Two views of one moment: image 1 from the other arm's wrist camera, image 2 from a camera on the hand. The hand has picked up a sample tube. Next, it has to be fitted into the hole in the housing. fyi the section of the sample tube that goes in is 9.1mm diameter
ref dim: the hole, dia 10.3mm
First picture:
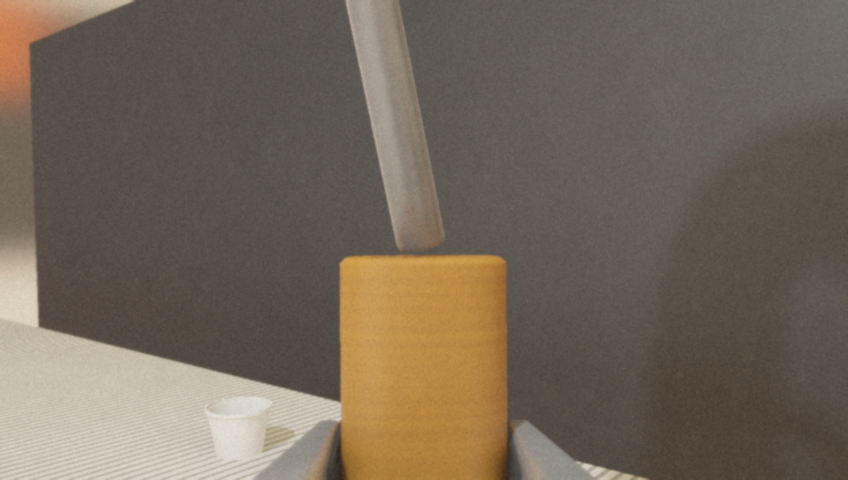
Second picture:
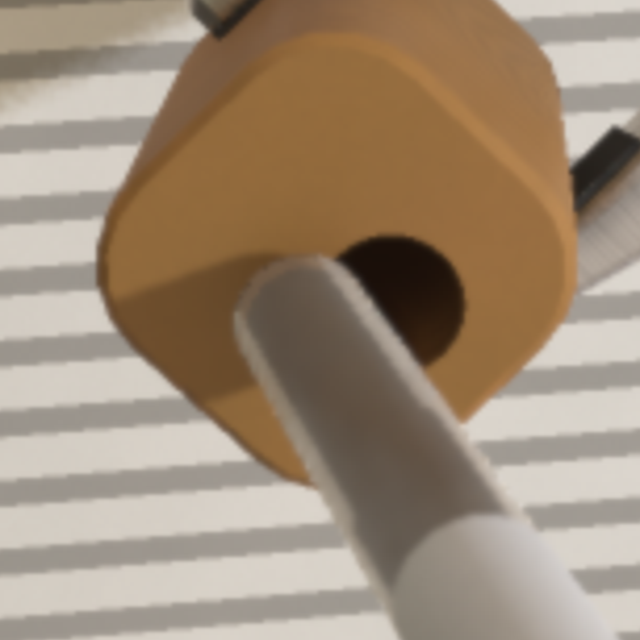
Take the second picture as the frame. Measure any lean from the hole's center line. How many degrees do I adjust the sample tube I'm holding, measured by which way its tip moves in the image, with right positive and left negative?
15°
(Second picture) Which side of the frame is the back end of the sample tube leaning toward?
Right
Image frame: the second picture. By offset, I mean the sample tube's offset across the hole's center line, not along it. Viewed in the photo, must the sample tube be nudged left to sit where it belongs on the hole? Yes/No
No
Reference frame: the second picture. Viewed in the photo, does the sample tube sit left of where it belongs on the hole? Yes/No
Yes
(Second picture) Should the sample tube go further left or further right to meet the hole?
right
